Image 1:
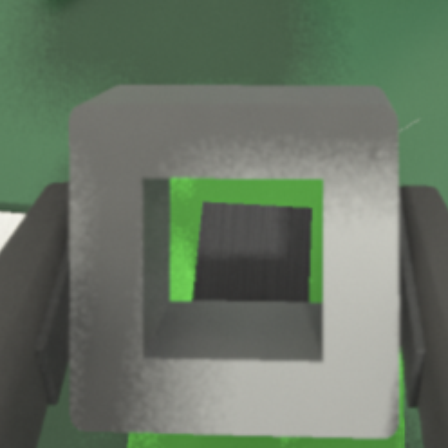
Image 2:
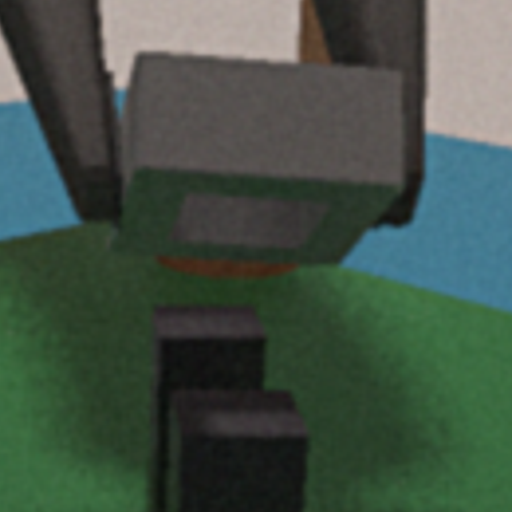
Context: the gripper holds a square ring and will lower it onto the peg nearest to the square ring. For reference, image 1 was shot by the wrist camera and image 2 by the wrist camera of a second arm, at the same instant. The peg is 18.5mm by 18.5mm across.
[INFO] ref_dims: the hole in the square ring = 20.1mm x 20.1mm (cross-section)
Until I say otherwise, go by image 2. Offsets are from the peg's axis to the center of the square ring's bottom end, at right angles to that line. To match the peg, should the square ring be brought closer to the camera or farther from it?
Closer
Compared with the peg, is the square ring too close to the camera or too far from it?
Too far
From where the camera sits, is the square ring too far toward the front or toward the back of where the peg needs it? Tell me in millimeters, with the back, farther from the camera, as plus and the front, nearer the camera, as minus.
+2.4 mm
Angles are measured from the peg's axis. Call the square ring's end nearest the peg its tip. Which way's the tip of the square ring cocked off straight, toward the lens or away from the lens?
Toward
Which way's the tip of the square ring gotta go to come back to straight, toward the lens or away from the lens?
Away
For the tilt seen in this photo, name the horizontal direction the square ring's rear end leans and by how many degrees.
Left, 2°
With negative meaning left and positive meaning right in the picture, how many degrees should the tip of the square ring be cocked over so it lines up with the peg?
-2°
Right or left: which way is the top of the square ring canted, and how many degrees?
Left, 2 degrees
